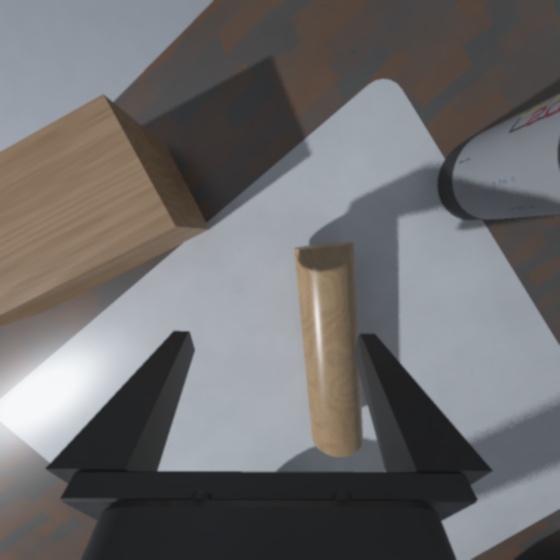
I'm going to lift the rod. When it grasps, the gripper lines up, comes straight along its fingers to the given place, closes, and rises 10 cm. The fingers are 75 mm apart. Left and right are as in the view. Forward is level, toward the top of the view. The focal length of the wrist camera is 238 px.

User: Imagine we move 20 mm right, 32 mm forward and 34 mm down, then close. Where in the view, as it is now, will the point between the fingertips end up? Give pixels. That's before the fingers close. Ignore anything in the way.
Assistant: [309, 262]

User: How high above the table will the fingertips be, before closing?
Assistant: 40 mm

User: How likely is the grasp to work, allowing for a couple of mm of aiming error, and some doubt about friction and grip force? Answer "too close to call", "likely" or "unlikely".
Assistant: unlikely

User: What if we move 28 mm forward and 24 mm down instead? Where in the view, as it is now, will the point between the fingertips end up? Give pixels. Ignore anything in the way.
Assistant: [275, 273]

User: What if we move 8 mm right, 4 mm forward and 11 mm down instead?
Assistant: [290, 323]
